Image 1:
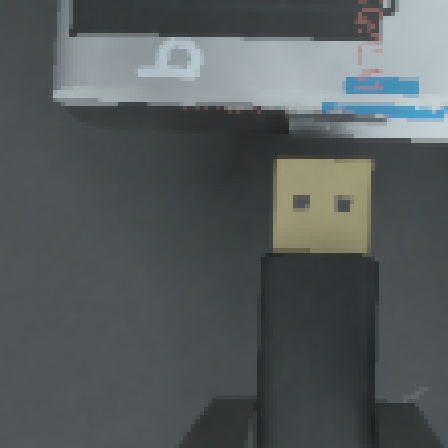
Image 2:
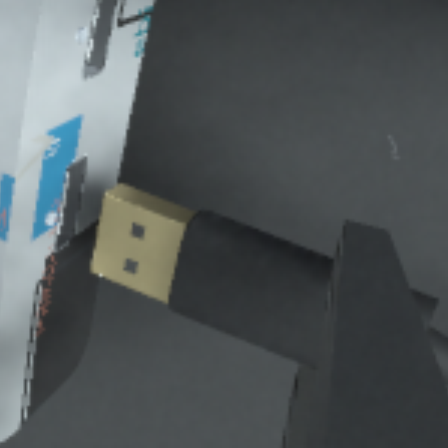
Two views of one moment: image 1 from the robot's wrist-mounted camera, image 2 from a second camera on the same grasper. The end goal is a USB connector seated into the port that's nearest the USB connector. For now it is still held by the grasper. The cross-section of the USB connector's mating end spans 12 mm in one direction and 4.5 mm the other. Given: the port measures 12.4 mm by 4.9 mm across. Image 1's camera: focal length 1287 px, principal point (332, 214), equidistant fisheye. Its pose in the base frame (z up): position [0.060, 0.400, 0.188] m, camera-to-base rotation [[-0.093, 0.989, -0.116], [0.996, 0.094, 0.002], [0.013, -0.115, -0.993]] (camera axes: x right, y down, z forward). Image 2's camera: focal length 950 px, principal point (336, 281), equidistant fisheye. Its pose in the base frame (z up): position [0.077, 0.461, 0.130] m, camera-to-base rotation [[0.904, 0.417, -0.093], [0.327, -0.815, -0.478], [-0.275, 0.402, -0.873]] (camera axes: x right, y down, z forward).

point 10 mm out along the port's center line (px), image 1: (334, 196)
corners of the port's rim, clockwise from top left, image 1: (287, 112), (386, 115), (384, 122), (288, 119)
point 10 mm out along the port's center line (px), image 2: (135, 230)
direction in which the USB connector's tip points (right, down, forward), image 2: [-0.93, -0.36, 0.10]
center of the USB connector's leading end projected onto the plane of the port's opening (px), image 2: (69, 213)
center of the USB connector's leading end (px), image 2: (104, 227)
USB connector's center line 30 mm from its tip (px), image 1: (315, 399)
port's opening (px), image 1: (336, 117)
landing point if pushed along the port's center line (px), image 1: (325, 117)
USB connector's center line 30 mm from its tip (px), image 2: (313, 310)
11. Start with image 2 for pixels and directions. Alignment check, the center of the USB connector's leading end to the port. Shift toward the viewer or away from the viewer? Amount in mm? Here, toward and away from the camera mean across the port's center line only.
toward, 1.0 mm
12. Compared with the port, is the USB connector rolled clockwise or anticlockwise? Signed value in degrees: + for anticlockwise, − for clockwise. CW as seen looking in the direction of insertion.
0
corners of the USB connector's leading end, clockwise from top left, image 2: (103, 192), (119, 181), (104, 259), (89, 272)
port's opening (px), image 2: (70, 204)
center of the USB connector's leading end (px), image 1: (323, 160)
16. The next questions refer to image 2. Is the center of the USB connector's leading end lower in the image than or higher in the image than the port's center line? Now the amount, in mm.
lower, 1.1 mm
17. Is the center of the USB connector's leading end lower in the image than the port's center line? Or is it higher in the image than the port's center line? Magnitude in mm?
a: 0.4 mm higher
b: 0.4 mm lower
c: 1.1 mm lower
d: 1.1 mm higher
c
